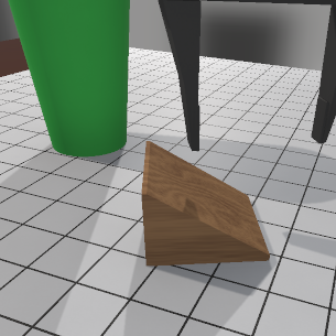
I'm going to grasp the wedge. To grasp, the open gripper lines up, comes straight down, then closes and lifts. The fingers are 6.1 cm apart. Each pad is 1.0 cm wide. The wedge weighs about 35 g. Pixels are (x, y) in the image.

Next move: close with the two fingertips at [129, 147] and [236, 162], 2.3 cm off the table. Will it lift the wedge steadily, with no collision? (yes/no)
no
